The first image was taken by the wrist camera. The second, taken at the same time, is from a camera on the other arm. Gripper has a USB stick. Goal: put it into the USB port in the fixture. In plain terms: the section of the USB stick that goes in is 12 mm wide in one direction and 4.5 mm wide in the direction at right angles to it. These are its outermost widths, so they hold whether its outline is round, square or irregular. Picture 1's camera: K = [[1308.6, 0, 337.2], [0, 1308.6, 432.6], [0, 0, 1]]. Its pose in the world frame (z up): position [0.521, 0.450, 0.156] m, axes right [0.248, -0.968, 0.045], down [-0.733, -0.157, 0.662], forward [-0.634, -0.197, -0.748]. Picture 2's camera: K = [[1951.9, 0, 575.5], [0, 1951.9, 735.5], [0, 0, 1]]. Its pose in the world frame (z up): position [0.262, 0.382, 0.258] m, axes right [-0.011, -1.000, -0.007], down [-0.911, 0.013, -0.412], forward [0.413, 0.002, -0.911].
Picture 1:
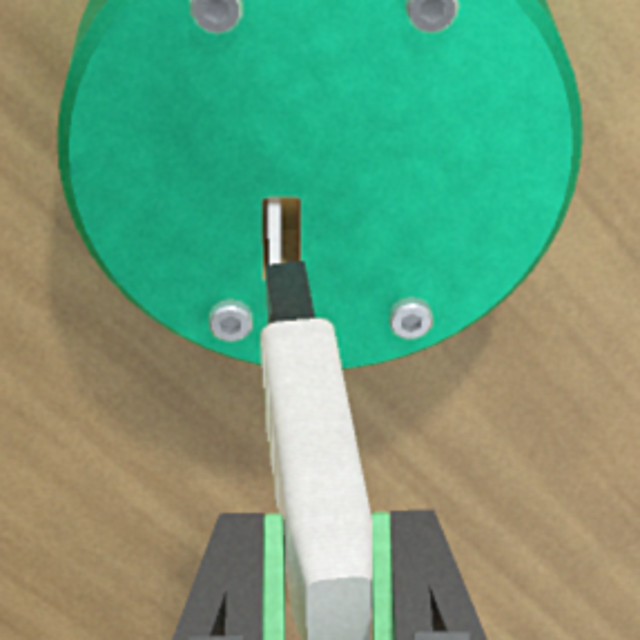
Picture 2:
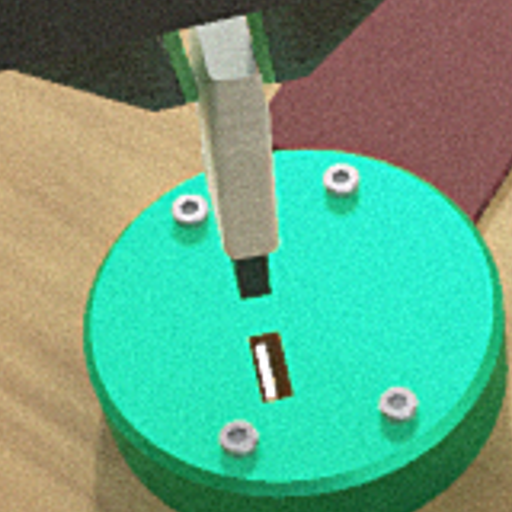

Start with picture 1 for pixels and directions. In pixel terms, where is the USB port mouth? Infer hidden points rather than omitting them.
[281, 240]

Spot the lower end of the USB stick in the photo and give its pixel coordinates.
[286, 303]

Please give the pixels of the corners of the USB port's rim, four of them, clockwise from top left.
[261, 197], [300, 197], [301, 280], [263, 280]

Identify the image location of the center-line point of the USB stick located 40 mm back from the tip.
[331, 577]

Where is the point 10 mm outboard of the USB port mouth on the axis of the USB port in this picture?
[282, 285]

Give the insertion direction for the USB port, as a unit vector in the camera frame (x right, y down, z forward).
[-0.05, -0.66, 0.75]

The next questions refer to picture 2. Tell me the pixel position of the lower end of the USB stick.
[247, 263]

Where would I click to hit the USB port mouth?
[270, 366]

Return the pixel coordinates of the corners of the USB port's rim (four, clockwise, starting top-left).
[247, 336], [279, 329], [294, 396], [262, 403]

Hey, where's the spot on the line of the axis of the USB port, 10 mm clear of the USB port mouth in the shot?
[260, 326]

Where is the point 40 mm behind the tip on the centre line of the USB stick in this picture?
[227, 67]

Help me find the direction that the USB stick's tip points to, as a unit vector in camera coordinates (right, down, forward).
[-0.09, 0.38, 0.92]

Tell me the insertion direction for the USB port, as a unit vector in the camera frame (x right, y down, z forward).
[0.01, 0.41, 0.91]

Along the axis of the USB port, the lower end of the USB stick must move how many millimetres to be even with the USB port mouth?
19.1 mm

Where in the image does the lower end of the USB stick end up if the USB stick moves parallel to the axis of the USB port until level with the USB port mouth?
[268, 344]

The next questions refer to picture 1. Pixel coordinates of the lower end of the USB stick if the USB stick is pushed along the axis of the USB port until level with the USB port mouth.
[284, 213]

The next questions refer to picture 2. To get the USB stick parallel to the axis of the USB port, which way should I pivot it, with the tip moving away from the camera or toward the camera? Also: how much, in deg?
toward, 4°

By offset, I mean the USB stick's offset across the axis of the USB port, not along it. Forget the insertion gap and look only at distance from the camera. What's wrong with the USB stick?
Too far from the camera.

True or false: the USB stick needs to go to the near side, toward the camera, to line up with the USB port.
True

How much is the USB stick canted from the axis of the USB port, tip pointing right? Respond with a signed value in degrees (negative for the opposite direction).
-5

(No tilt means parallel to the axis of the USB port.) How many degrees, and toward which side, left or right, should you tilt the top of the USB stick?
5 degrees, left

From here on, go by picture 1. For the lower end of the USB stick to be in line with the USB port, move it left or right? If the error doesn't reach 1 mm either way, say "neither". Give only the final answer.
neither
